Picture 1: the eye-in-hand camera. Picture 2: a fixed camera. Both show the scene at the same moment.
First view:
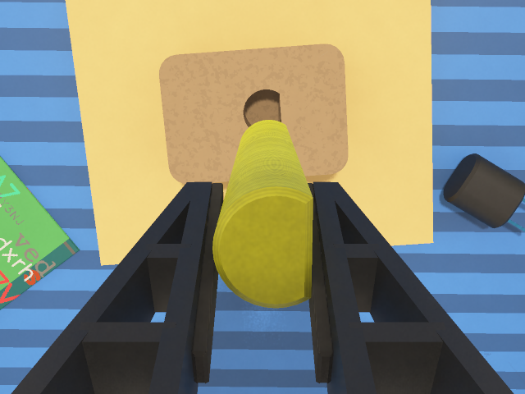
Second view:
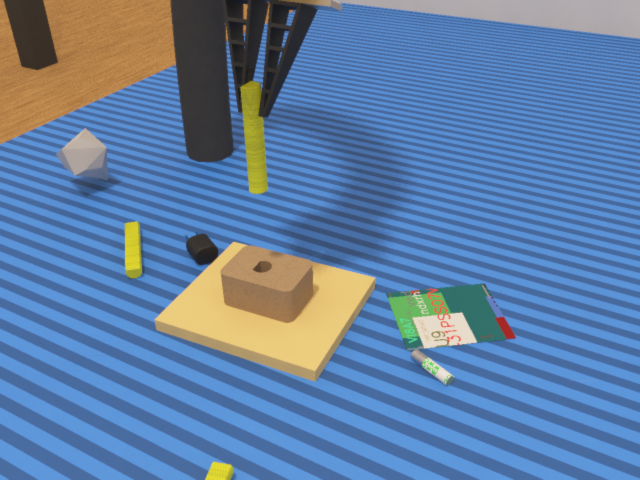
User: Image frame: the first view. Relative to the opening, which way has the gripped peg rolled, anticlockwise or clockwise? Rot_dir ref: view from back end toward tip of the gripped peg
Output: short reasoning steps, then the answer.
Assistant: Across its tip, its midline runs from (249, 149) to (288, 149)
Matched to the opening, that would run from (249, 150) to (288, 147)
So it's rolled about 4° clockwise
So: Clockwise

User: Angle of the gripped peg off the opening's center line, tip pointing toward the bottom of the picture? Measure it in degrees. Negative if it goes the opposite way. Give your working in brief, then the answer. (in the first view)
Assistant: Tip at (268, 149)
50 mm back along its center line: (271, 181)
If it were straight, that would be at (271, 181)
The difference has a component of 0.0 px toward the bottom of the picture
At about 4.51 px/mm, that's 0.0 / 4.51 = 0.0 mm
Its back end leans asin(0.0 / 50) = 0° that way
So: 0

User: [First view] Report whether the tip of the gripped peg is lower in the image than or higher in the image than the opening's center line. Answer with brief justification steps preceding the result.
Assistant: Tip at (268, 149), opening at (266, 112)
Gap along the axis ≈ 83.6 mm
Pushed straight in, it lands at (266, 122)
Its miss has a component of 9.3 px toward the bottom of the picture
Scale that way ≈ 2.33 px/mm
Offset = 9.3 / 2.33 = 4.0 mm
So: Lower
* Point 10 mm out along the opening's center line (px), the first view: (266, 114)
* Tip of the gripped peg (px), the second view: (258, 190)
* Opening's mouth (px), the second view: (261, 266)
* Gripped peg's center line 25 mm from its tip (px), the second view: (256, 165)
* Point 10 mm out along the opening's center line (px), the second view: (261, 258)
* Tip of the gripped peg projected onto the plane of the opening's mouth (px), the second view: (263, 264)
